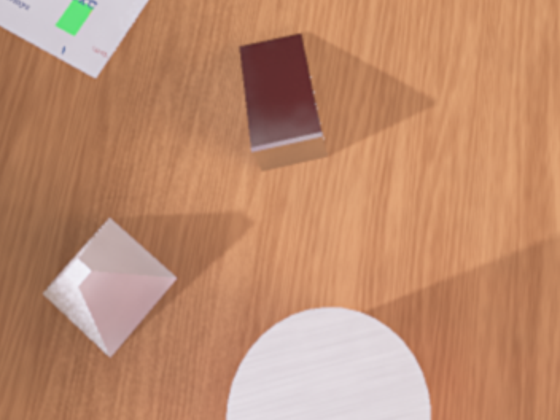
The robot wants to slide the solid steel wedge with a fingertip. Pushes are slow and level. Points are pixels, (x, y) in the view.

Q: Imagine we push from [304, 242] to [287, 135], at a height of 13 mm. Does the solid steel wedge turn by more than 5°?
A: No
